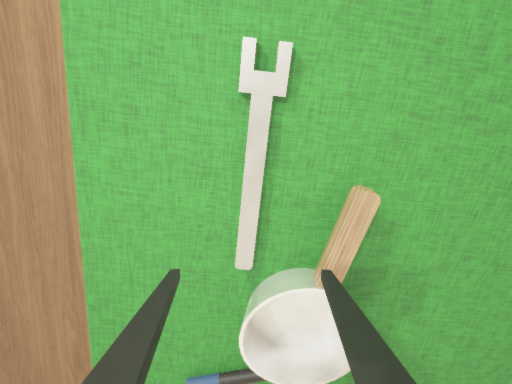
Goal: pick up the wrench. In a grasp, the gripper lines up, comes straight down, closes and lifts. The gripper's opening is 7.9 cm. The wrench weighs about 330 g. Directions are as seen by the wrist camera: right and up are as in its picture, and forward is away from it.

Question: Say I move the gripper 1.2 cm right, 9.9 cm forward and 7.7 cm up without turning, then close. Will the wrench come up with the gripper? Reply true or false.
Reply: true

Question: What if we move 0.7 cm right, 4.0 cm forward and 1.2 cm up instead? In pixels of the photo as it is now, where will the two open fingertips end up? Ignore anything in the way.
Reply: (204, 239) and (319, 240)

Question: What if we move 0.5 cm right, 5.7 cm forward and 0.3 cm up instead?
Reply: (205, 248) and (311, 249)
